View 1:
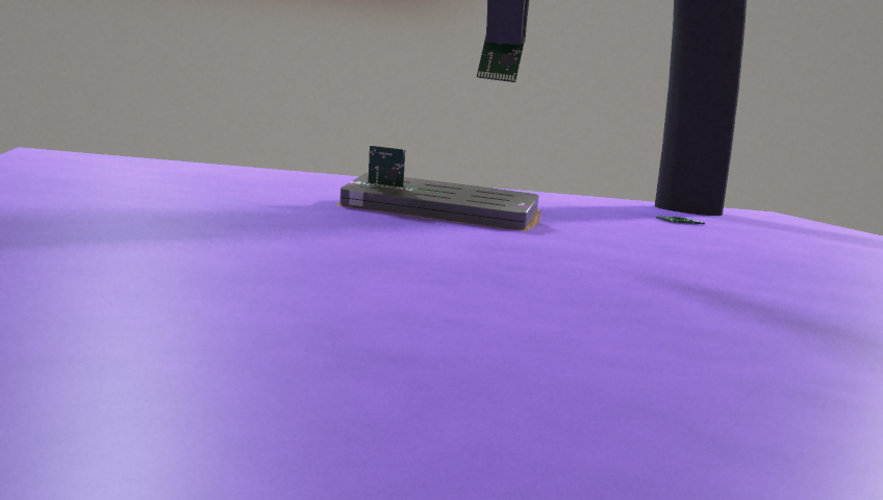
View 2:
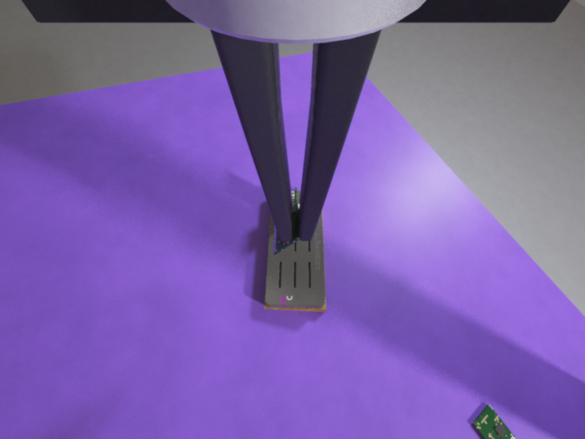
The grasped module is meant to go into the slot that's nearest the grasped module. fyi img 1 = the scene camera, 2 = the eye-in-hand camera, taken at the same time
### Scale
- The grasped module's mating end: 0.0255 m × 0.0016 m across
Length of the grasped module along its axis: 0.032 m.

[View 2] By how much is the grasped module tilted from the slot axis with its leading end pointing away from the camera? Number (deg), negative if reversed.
8
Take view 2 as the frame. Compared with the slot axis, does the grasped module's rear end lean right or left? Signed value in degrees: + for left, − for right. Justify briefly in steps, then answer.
Leading end at (274, 238)
30 mm back along its center line: (296, 222)
If it were straight, that would be at (271, 217)
The difference has a component of 24.6 px right
At about 1.58 px/mm, that's 24.6 / 1.58 = 15.6 mm
Its rear end leans asin(15.6 / 30) = 31° that way, so its leading end points left
=> -31
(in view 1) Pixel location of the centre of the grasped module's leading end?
(495, 79)
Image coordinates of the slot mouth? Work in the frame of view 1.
(485, 203)
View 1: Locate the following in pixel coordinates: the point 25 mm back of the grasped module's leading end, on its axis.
(503, 44)
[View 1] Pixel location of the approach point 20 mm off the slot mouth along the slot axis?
(488, 173)
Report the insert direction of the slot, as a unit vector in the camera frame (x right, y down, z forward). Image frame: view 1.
[-0.07, 0.95, 0.30]
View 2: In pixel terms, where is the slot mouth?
(280, 274)
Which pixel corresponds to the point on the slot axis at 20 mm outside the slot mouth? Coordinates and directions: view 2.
(279, 267)
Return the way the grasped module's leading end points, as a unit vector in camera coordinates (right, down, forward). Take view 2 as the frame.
[-0.53, 0.38, 0.76]
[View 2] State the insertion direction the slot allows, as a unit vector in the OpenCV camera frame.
[0.00, 0.48, 0.88]
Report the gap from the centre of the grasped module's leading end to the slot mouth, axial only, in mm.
81.4 mm
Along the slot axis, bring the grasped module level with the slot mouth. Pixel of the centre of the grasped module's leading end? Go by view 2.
(280, 274)
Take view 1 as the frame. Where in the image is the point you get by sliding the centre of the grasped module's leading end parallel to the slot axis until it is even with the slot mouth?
(485, 203)
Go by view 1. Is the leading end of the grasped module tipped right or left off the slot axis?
left
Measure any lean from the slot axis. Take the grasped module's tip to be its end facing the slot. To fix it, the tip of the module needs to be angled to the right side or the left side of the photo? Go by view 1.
It needs to be angled to the right side.
